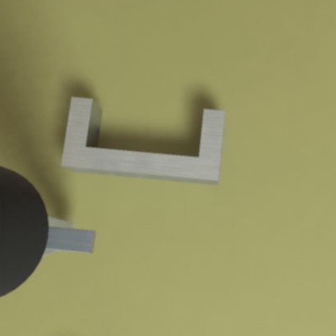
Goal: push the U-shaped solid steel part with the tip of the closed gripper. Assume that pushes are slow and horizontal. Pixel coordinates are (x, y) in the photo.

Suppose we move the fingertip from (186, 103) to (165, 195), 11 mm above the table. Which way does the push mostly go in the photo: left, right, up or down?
down

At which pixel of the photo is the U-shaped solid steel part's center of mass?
(145, 152)

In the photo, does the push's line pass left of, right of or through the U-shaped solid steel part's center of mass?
Right of it

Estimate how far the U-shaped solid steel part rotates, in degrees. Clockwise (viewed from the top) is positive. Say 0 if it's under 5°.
28
